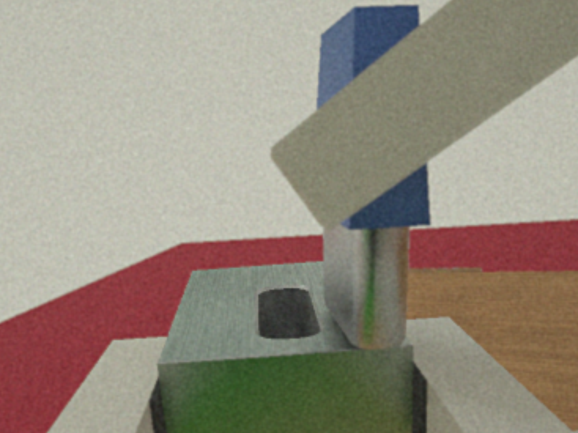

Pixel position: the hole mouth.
(286, 308)
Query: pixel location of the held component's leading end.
(360, 320)
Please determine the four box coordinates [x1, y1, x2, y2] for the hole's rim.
[257, 283, 323, 339]
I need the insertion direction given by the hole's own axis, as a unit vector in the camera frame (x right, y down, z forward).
[0.07, 0.95, 0.32]
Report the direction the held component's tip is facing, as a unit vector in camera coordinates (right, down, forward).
[0.04, 0.96, 0.29]
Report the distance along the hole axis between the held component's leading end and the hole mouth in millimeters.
1.4 mm
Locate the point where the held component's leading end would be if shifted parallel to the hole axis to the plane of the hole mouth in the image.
(360, 328)
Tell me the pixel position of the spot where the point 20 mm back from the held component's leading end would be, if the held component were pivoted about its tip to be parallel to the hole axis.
(358, 211)
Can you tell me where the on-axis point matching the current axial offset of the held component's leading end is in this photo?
(285, 301)
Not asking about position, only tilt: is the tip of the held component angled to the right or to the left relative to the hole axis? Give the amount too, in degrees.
left, 2°
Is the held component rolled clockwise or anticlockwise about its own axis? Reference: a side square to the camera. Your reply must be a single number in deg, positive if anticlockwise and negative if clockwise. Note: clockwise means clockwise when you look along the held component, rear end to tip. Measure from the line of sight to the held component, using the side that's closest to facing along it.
15
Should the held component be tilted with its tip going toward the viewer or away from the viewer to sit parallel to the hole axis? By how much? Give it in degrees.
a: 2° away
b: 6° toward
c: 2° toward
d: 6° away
a
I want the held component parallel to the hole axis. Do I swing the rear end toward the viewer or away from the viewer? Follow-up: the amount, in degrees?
toward, 2°
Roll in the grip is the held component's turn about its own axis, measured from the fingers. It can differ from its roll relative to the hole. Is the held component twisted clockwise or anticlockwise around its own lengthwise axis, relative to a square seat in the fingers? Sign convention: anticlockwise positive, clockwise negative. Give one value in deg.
20
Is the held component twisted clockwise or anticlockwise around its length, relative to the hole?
anticlockwise
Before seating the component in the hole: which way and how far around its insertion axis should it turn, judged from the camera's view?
clockwise 5°
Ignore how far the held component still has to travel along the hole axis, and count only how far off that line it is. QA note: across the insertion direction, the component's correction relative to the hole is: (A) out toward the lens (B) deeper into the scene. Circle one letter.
B
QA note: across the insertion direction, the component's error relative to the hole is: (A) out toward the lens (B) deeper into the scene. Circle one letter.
A
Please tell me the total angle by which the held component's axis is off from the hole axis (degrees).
2°
